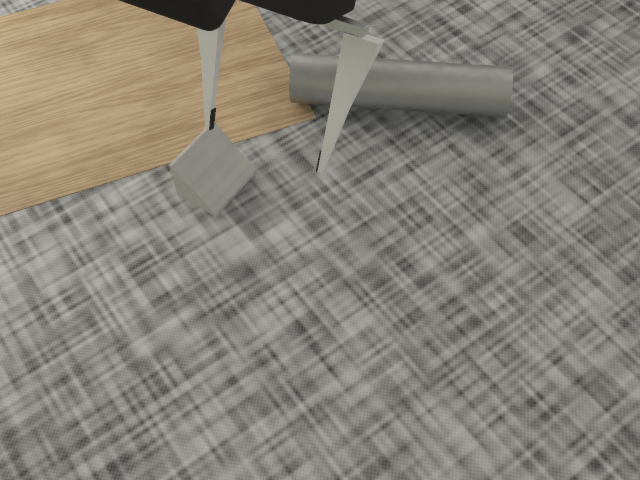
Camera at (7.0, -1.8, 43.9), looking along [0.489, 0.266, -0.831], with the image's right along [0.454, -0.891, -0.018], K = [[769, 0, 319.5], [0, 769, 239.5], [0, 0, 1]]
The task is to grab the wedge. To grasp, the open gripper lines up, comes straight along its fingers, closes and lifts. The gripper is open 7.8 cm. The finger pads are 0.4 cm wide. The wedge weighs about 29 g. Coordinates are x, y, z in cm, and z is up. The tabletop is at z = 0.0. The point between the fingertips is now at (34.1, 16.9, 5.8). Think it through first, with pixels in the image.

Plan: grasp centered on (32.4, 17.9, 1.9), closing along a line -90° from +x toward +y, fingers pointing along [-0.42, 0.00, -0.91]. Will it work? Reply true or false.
Open fingertips: (195, 178) and (294, 219)
Their height above the table: 1.9 cm
Way in: a finger hits the wedge at (193, 164).
Answer: false
